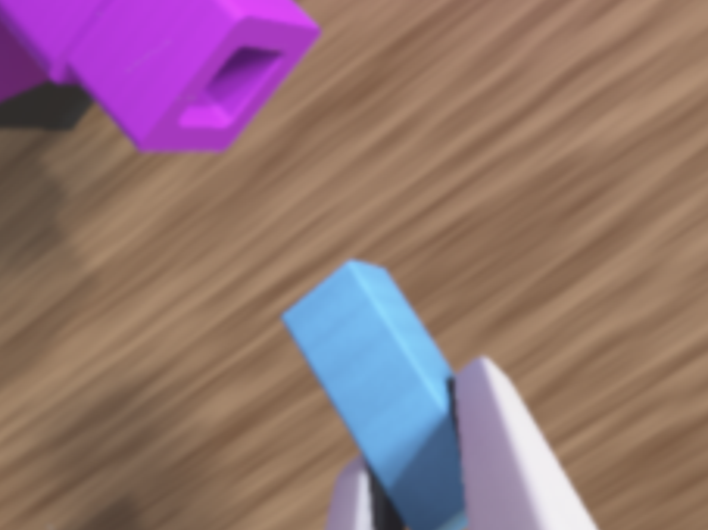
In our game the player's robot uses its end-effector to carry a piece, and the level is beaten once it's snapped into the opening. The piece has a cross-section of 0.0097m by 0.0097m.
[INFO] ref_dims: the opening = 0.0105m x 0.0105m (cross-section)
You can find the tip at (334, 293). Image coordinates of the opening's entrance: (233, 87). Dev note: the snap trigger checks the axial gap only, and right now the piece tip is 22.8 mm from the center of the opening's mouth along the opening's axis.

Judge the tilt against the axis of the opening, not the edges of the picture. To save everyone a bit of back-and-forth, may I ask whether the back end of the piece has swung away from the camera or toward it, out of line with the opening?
Toward

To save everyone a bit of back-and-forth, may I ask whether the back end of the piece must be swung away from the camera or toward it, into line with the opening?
Away

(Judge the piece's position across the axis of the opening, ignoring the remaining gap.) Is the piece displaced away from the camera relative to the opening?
Yes

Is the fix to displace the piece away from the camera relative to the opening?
No

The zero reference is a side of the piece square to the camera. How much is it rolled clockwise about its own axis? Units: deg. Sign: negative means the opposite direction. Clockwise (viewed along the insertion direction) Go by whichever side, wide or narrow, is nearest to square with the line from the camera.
-18

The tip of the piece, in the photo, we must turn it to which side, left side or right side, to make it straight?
left

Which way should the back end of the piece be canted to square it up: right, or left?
It should be canted right.

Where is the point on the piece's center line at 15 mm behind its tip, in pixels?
(412, 417)

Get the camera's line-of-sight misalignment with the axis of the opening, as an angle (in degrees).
67

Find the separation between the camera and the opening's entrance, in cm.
14.9 cm

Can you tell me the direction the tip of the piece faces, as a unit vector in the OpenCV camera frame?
[-0.51, -0.71, 0.48]

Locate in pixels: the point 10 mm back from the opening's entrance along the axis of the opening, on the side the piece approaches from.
(292, 151)

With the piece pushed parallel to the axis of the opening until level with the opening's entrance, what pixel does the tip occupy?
(199, 143)
